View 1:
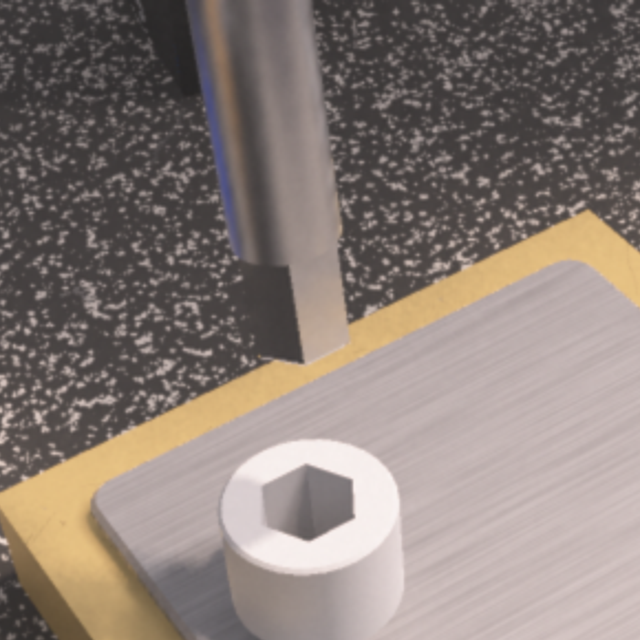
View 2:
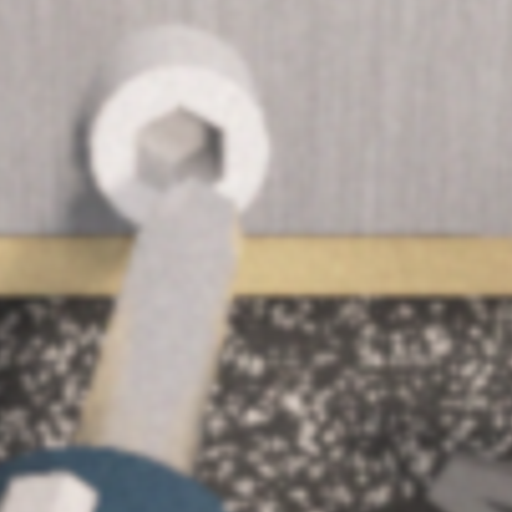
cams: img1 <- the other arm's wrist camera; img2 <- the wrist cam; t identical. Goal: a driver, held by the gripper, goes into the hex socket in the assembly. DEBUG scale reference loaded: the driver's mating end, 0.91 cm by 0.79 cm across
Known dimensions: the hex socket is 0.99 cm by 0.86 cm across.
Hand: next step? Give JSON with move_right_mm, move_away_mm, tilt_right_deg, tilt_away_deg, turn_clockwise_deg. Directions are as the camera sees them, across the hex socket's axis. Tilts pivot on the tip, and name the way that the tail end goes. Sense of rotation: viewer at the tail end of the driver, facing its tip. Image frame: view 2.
{"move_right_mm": -0.4, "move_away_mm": 1.1, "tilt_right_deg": 8, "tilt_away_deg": 3, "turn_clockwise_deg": 4}
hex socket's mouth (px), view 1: [307, 502]
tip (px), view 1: [301, 339]
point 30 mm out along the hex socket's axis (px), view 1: [276, 246]
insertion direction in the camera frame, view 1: [0.08, 0.61, 0.79]
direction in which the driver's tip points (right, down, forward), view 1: [0.13, 0.72, 0.68]
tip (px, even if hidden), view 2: [195, 224]
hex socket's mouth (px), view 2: [180, 154]
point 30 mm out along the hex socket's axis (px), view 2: [199, 284]
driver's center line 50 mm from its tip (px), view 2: [131, 465]
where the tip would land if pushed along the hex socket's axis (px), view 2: [182, 142]
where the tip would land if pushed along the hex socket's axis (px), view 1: [319, 498]
